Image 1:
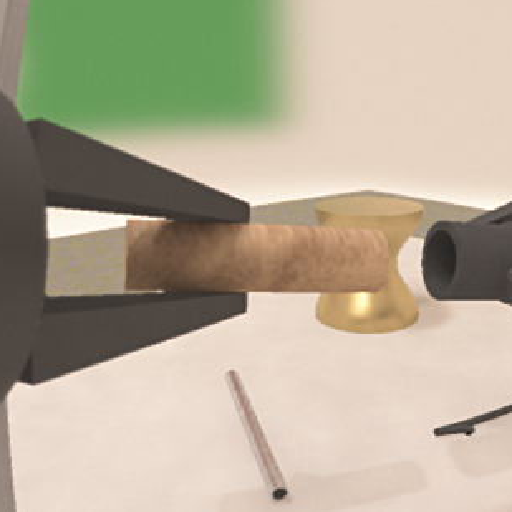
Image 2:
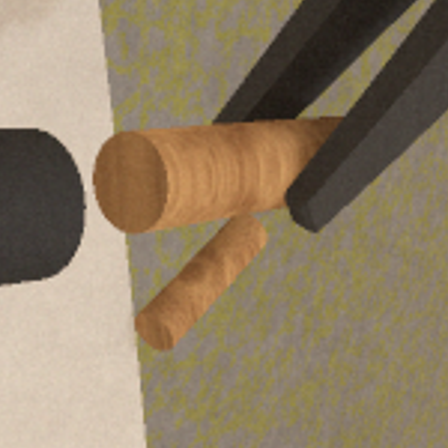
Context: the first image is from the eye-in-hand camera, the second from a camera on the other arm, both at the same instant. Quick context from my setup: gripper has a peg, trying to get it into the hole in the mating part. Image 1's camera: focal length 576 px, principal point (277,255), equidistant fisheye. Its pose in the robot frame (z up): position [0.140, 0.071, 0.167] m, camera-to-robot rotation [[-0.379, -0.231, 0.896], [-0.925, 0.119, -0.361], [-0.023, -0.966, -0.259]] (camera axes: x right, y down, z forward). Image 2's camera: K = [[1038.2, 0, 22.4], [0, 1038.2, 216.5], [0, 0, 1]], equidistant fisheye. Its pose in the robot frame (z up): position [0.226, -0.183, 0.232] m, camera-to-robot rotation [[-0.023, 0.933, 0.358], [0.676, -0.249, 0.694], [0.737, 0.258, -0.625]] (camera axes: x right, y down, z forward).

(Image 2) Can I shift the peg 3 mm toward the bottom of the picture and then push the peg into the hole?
Not yet. Tilt the peg's rear end 2° toward the bottom of the picture, pivoting on its tip. Then make that move, and guide it straight in.
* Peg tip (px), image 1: (374,261)
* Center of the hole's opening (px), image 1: (440,260)
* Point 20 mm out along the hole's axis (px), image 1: (388,258)
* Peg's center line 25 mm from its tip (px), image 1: (301,259)
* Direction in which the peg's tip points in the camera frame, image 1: [0.96, 0.03, 0.29]
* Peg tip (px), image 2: (129,182)
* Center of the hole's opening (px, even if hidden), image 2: (32,204)
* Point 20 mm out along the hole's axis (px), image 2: (107,198)
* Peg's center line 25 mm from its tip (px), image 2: (208,172)
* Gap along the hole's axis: 26 mm
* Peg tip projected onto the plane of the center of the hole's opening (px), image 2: (32,189)
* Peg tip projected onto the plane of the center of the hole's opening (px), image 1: (443,263)
